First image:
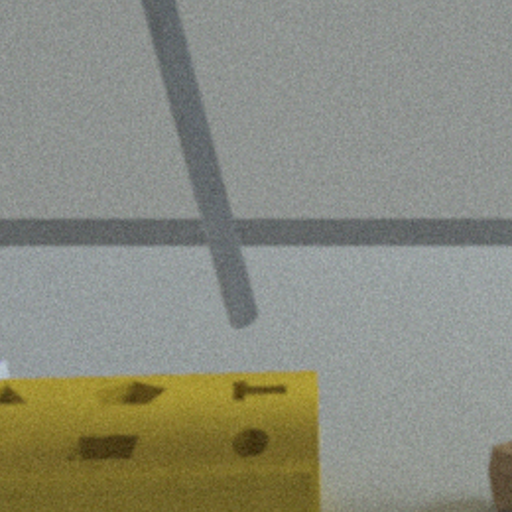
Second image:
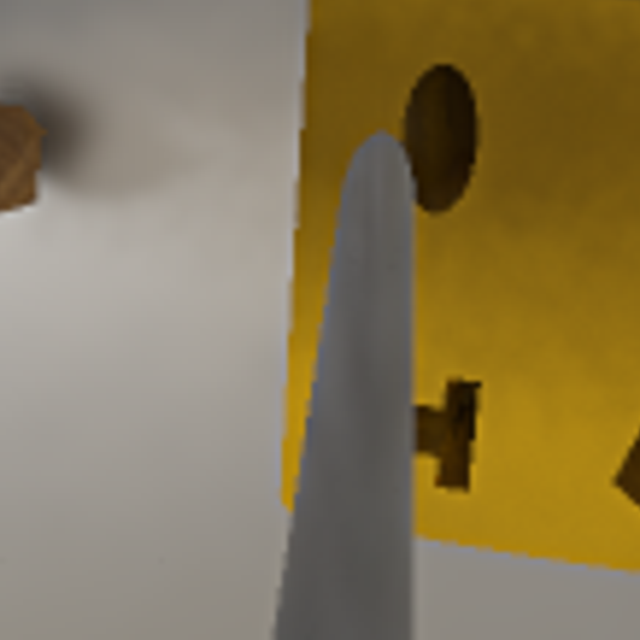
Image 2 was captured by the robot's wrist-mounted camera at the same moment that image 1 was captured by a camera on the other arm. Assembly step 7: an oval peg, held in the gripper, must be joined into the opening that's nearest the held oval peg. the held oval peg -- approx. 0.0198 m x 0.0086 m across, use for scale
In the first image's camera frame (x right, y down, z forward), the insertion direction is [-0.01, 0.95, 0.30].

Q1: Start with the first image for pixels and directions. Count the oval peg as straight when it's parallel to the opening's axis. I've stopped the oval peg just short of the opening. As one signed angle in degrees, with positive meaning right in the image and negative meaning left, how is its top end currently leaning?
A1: -12°
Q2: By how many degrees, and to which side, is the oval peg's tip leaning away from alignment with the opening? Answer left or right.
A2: 12 degrees, right
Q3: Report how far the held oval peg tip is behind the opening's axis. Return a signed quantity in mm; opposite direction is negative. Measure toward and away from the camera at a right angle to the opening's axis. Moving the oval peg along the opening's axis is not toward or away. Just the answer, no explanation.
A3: -2
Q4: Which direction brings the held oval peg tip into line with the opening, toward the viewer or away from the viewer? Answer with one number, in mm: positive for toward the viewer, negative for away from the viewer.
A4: -2
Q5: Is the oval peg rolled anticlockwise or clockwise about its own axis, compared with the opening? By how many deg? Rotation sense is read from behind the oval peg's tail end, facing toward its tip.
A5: 0 degrees
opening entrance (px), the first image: [250, 442]
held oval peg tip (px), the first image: [244, 319]
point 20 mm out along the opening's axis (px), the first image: [247, 380]
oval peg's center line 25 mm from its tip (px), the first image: [222, 237]
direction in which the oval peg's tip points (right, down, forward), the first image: [0.19, 0.93, 0.31]
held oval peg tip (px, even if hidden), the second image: [376, 213]
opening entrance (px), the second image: [439, 140]
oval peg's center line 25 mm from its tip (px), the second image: [370, 295]
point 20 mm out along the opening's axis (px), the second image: [410, 179]
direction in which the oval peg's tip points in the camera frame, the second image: [0.05, -0.22, 0.97]
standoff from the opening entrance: 40 mm
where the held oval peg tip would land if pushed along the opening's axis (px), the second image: [440, 128]
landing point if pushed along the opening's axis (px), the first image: [250, 444]
